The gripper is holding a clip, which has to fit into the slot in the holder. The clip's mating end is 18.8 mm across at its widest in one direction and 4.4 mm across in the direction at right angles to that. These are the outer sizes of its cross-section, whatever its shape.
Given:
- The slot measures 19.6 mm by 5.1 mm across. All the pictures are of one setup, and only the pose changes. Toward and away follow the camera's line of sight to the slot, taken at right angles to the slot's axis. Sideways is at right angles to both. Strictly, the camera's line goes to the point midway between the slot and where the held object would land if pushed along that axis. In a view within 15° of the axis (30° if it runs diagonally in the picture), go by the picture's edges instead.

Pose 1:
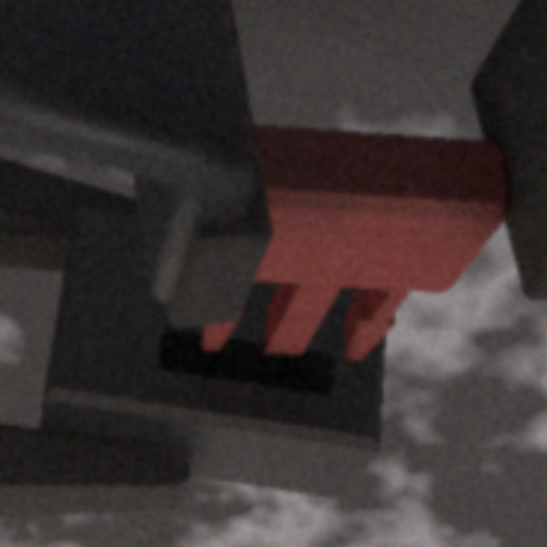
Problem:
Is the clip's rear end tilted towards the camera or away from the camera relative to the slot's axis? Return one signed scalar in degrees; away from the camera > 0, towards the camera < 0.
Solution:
0
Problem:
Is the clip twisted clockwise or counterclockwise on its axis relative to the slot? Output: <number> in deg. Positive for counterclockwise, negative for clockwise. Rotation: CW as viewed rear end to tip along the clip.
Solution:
5
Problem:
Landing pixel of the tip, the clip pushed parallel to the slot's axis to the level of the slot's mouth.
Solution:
[267, 362]

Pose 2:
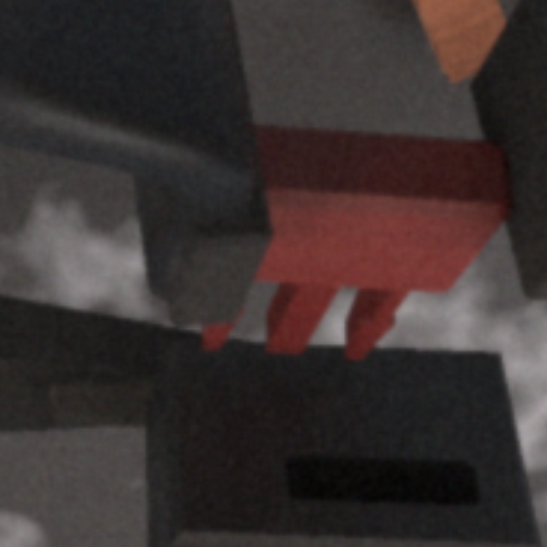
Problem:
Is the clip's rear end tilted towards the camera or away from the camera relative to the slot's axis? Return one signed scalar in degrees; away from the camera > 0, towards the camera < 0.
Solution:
-11
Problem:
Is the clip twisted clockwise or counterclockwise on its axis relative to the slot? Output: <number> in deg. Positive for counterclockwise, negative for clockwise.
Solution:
-2
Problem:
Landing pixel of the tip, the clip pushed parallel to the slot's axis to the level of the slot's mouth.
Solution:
[275, 356]

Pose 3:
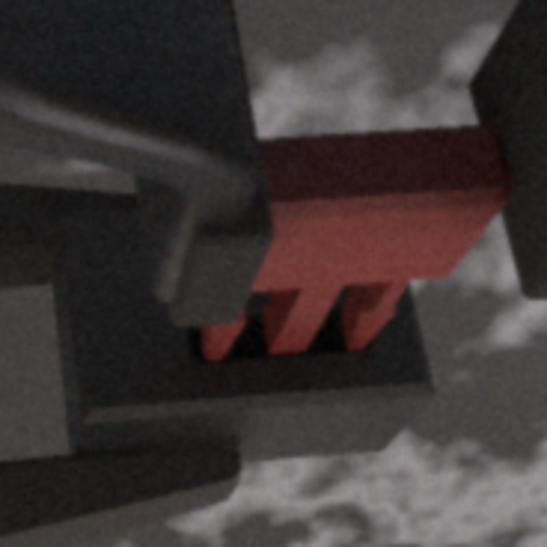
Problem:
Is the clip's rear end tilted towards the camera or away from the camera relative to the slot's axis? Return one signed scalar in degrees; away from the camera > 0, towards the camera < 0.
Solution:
0
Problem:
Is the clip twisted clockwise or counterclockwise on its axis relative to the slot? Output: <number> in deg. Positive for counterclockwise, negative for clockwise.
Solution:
0
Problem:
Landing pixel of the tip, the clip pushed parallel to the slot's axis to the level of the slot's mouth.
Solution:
[282, 335]

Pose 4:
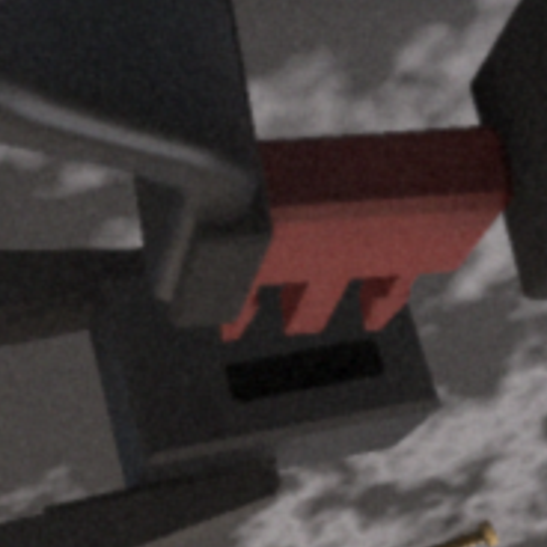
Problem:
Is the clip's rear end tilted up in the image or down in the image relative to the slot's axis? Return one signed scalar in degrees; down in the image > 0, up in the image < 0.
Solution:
1
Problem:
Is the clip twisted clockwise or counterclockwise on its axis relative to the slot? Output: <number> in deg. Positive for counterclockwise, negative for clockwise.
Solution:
-8
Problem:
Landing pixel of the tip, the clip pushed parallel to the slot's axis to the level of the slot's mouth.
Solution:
[260, 374]

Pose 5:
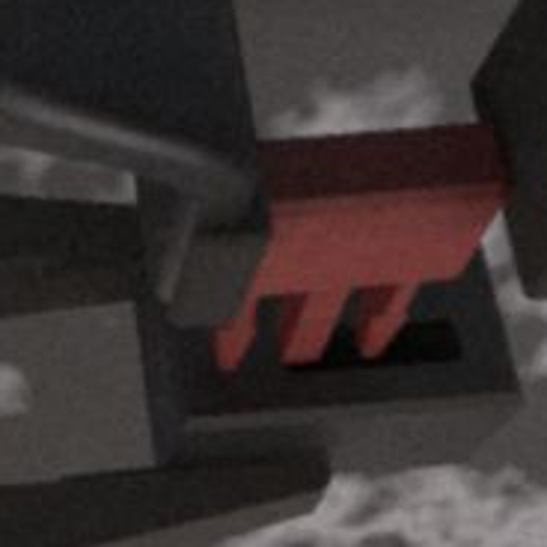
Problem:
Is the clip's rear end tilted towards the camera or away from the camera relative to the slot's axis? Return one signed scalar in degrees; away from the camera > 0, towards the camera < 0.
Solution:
-1
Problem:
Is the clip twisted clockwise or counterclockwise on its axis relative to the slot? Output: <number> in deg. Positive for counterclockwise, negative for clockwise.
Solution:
0
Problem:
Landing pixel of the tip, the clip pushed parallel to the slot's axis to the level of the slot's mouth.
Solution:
[291, 352]

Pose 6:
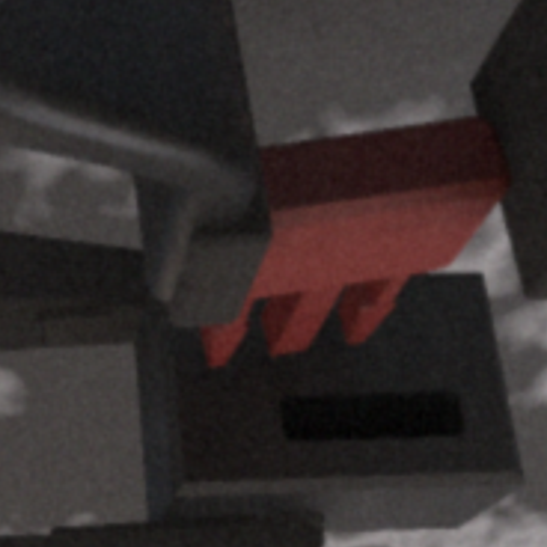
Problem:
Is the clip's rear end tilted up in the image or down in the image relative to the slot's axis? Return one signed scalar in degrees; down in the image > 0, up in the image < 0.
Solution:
0
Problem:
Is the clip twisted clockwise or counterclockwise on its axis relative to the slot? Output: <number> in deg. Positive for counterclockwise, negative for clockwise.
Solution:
8
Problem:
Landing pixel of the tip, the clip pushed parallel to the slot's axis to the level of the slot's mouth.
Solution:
[275, 346]

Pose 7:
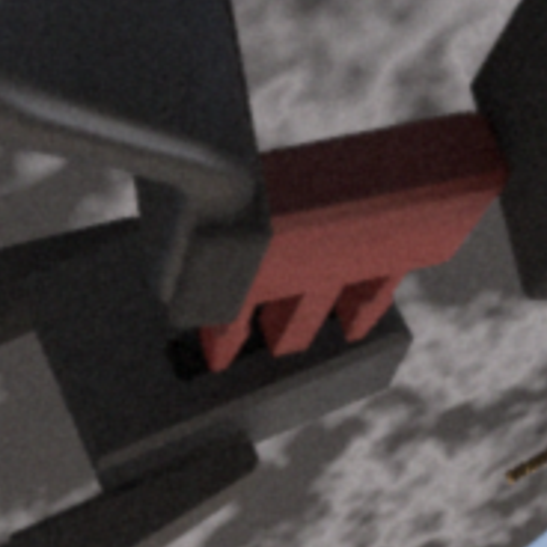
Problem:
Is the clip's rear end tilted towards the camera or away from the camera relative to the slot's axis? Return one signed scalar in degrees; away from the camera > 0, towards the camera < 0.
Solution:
6
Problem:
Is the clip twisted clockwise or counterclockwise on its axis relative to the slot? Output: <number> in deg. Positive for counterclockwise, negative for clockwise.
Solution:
-8
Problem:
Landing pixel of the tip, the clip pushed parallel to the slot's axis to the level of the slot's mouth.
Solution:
[279, 346]
